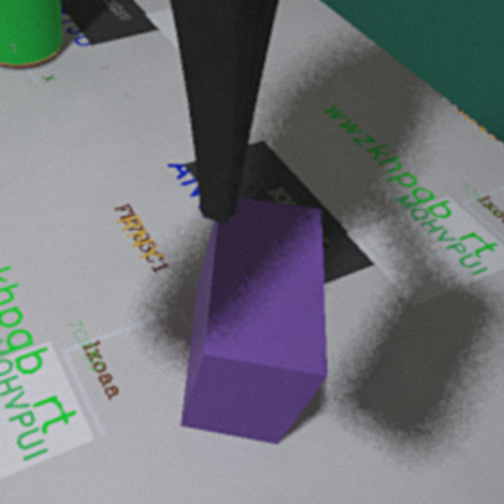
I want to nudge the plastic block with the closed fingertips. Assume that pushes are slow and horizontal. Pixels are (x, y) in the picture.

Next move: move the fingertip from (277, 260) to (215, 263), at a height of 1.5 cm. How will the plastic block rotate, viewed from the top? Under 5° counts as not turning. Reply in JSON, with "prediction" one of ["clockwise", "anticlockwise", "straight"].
{"prediction": "anticlockwise"}
